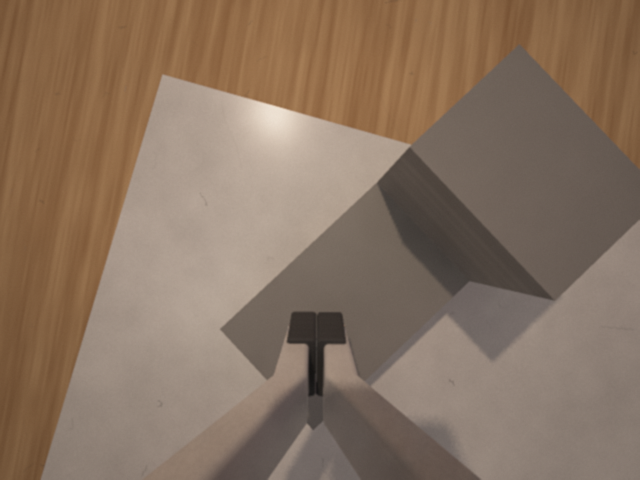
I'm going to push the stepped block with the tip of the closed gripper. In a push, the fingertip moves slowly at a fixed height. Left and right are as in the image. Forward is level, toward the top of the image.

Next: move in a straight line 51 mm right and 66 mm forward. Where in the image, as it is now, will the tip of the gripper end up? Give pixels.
(465, 144)

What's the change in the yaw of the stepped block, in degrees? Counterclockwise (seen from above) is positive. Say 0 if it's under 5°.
-18
